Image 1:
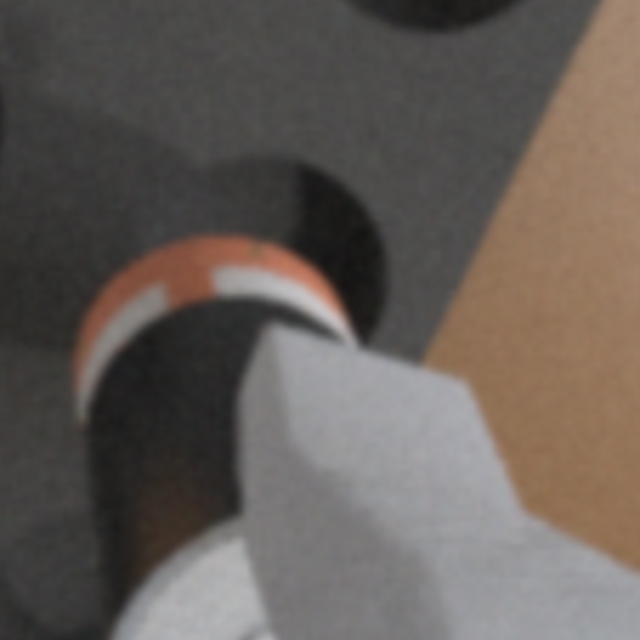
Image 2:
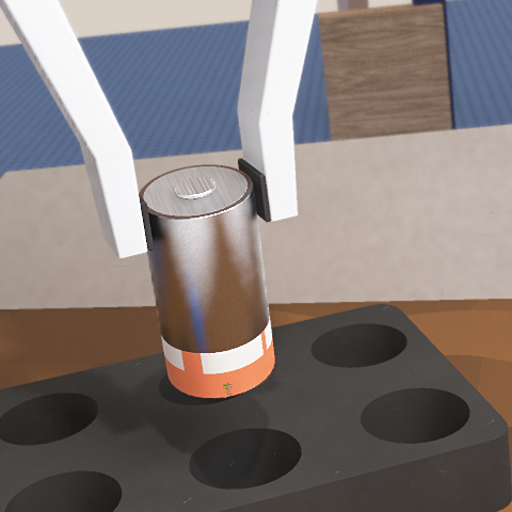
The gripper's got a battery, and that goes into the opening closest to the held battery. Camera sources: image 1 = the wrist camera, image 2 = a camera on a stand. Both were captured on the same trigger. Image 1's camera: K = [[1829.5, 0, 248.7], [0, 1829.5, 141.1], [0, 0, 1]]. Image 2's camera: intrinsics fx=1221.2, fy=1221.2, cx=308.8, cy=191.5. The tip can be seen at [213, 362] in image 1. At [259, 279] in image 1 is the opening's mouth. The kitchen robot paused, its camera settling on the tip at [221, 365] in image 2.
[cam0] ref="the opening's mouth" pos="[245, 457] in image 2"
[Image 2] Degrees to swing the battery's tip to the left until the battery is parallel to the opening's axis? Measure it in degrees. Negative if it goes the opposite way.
-0.2
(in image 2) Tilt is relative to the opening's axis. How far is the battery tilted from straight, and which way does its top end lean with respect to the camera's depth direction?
8.7 degrees, top end toward the camera
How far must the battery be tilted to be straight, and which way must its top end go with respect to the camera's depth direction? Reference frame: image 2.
8.7 degrees, top end away from the camera
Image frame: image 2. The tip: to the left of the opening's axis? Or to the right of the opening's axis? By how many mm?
3 mm left
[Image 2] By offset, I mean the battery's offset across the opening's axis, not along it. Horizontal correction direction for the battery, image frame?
right
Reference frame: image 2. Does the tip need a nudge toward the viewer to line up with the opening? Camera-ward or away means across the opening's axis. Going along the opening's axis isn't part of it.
Yes
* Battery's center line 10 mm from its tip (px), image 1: [223, 401]
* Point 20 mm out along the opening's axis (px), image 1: [261, 333]
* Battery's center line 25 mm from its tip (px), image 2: [211, 297]
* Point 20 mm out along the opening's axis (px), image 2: [236, 400]
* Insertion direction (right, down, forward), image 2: [0.11, 0.94, 0.32]
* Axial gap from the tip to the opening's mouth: 30 mm
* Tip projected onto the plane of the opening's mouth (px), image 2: [234, 450]
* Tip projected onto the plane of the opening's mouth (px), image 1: [216, 279]
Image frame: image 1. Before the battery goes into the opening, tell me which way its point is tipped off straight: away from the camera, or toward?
Toward
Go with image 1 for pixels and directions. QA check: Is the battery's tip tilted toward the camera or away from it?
The tip is tilted 4.6° toward the camera.
